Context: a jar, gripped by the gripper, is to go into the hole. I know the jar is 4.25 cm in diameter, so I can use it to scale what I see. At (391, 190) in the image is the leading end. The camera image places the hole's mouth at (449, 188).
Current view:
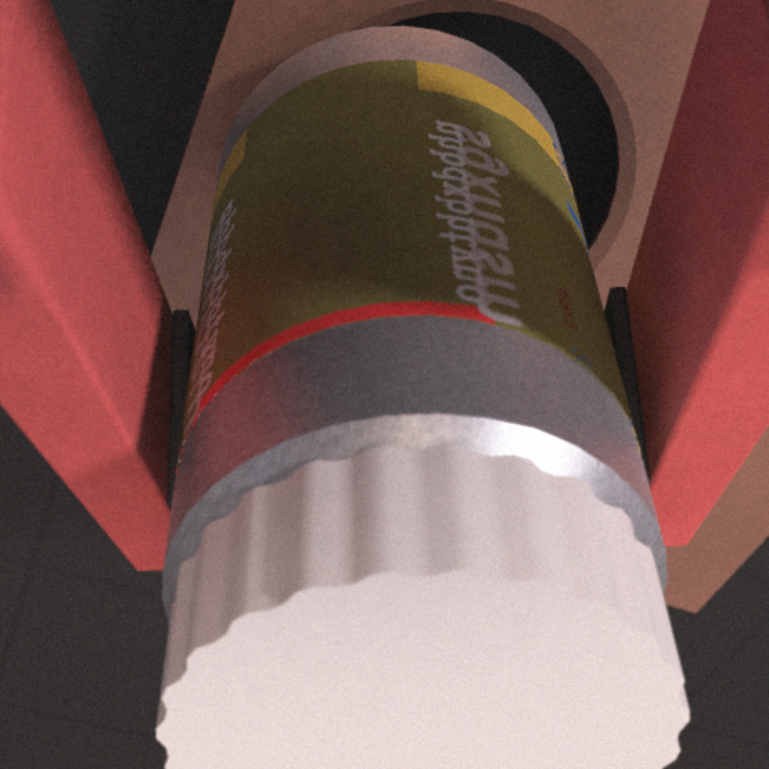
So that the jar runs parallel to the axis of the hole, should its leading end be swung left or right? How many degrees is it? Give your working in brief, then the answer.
Leading end at (391, 190)
50 mm back along its center line: (406, 466)
If it were straight, that would be at (403, 456)
The difference has a component of 2.0 px right
At about 10.58 px/mm, that's 2.0 / 10.58 = 0.2 mm
Its back end leans asin(0.2 / 50) = 0° that way
Final answer: 0°
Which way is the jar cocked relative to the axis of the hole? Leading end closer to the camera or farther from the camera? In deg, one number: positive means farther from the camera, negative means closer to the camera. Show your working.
Leading end at (391, 190)
50 mm back along its center line: (406, 466)
If it were straight, that would be at (403, 456)
The difference has a component of 10.1 px farther from the camera
At about 7.92 px/mm, that's 10.1 / 7.92 = 1.3 mm
Its back end leans asin(1.3 / 50) = 1° that way, so its leading end points closer to the camera
Final answer: -1
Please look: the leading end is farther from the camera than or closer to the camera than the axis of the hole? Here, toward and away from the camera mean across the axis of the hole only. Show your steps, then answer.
Leading end at (391, 190), hole at (449, 188)
Gap along the axis ≈ 5.1 mm
Pushed straight in, it lands at (390, 169)
Its miss has a component of 24.1 px closer to the camera
Scale that way ≈ 7.15 px/mm
Offset = 24.1 / 7.15 = 3.4 mm
Final answer: Closer
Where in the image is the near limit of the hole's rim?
(438, 16)
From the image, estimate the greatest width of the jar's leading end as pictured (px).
310
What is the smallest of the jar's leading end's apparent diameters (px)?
278
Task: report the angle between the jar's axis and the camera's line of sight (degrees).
30
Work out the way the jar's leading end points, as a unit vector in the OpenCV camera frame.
[-0.03, -0.73, 0.69]
